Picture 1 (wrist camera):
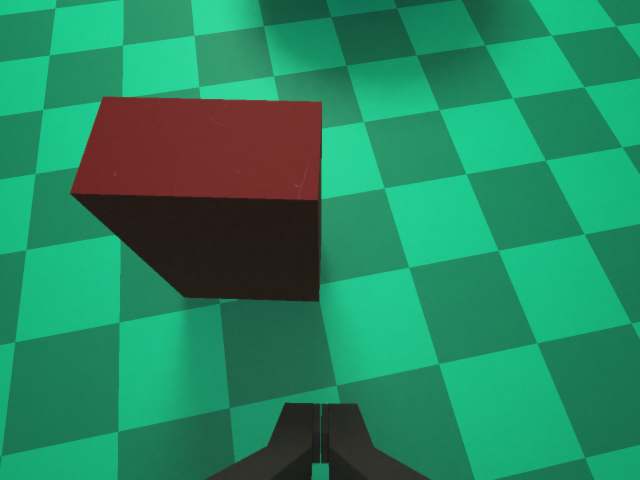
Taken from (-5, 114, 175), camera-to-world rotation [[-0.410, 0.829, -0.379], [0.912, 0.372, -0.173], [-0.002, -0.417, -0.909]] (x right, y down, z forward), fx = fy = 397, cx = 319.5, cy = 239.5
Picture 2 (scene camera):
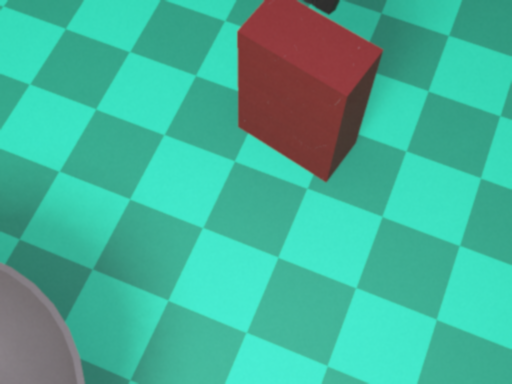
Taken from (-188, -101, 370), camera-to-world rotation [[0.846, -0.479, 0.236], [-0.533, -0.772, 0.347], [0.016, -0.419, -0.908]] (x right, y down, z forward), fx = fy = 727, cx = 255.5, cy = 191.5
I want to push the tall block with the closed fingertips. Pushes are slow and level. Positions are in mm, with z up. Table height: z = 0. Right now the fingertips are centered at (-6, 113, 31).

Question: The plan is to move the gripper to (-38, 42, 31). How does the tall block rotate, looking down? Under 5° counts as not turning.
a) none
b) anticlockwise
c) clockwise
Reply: c

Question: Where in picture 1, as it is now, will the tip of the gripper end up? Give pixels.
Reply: (188, 255)

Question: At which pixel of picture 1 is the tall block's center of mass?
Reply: (236, 223)

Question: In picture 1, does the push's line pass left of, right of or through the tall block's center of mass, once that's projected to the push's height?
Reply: Left of it
